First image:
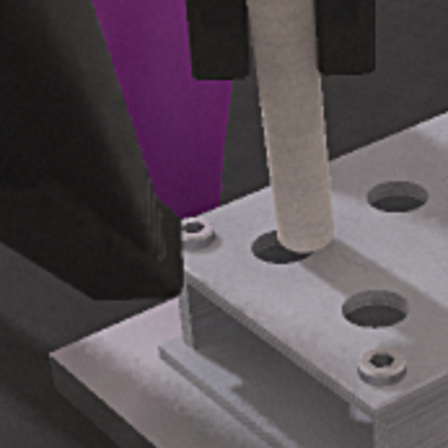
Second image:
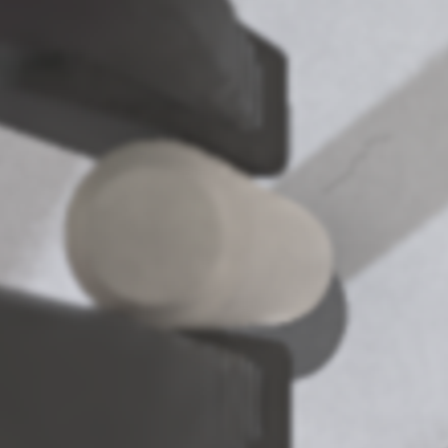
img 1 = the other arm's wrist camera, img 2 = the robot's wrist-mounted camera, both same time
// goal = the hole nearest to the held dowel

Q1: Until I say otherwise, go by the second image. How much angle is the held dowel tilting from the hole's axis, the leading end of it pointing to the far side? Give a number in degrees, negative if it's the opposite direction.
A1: 11
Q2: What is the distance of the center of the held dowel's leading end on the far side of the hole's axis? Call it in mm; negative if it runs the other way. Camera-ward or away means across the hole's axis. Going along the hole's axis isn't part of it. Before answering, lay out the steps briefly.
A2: The second image: leading end at (272, 261), hole at (280, 313)
The first image: leading end at (306, 238), hole at (283, 246)
Let g be the gap along the axis, d the offset away from the second image's camera, and s the offset downward in the second image
s ≈ -3.4 mm
In the second image it looks 1.0 mm out along the axis: 0.26 g + 0.96 d + 0.03 s = 1.0
In the first image it looks 0.9 mm out along the axis: 0.85 g + 0.51 d + 0.11 s = 0.9
Solving: g = 1.0 mm, d = 0.9 mm
Answer: 0.9
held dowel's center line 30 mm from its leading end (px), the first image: (287, 66)
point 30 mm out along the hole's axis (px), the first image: (270, 52)
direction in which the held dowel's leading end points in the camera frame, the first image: [0.07, 0.59, 0.80]
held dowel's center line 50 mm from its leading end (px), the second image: (184, 241)
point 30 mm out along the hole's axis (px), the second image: (141, 294)
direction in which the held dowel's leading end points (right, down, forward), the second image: [-0.01, -0.05, 1.00]
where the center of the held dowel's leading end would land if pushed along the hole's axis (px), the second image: (275, 262)
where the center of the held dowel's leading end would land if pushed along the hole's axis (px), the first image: (307, 244)
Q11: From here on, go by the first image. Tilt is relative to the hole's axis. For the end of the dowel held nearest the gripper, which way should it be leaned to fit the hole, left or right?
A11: right
